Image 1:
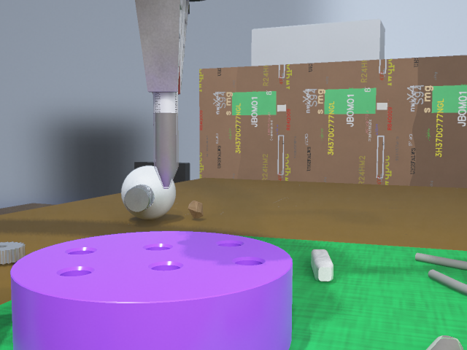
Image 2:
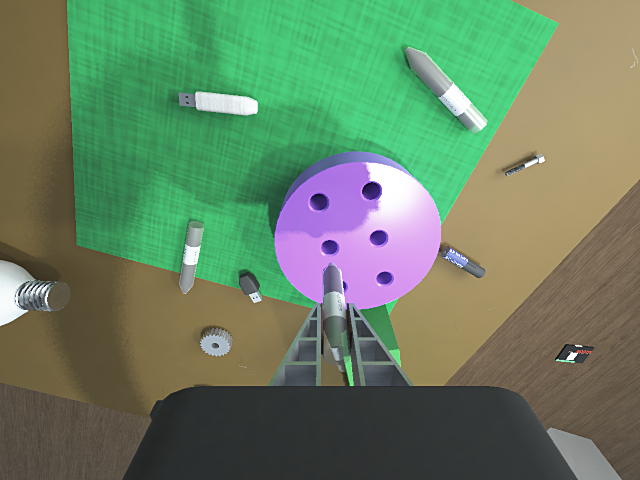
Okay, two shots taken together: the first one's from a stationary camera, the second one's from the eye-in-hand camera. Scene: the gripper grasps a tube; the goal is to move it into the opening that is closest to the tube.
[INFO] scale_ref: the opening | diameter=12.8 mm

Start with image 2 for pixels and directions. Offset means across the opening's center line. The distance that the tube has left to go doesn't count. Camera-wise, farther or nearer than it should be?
Nearer
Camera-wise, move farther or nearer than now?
Farther
